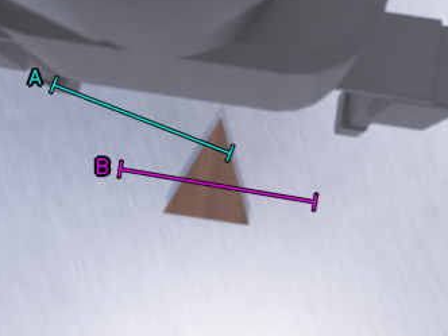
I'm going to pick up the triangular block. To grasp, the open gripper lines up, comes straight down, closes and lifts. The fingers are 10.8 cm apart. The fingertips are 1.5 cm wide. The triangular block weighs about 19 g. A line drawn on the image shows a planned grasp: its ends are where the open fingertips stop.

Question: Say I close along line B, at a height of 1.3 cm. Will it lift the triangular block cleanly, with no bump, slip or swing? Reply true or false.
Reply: true
